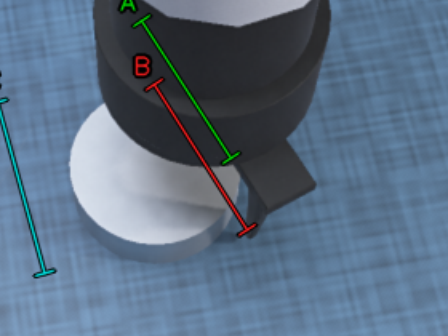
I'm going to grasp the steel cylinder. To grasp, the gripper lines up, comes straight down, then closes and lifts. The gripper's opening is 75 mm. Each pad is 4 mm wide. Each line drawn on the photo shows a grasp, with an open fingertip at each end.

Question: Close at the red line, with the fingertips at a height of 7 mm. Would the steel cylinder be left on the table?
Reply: Yes
